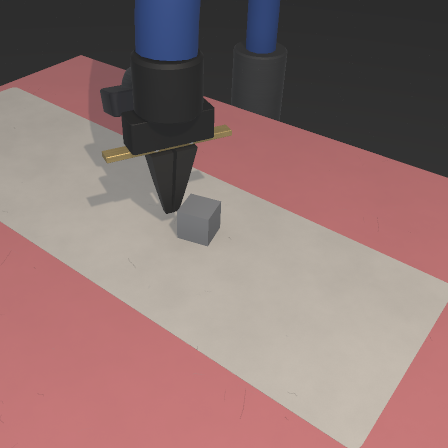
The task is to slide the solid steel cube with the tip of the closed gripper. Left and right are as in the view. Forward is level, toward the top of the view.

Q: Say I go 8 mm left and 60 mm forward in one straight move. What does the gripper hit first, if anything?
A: Nothing
